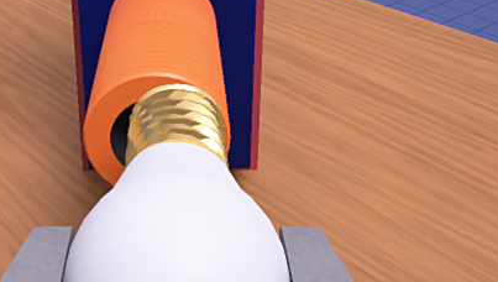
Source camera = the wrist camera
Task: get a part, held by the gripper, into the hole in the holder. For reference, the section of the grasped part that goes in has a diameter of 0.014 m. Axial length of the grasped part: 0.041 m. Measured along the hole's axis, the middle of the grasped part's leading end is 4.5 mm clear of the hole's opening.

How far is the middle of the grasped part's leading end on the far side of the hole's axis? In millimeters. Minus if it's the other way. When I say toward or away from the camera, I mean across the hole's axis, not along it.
-6
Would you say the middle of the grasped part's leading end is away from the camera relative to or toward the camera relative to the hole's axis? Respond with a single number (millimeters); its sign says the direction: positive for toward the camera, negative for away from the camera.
6
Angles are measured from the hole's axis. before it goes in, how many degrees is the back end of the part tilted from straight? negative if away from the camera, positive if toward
-4°
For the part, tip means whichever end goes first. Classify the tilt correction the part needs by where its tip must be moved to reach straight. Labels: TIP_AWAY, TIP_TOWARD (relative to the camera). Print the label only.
TIP_AWAY
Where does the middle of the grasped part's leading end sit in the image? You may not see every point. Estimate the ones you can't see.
[176, 120]
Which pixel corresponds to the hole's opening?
[156, 139]
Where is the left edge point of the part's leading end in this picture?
[131, 119]
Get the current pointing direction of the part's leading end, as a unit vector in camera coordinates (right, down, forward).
[0.00, -0.42, 0.91]
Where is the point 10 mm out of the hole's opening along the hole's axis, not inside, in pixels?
[154, 178]
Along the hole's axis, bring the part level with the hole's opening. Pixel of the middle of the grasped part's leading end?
[176, 104]
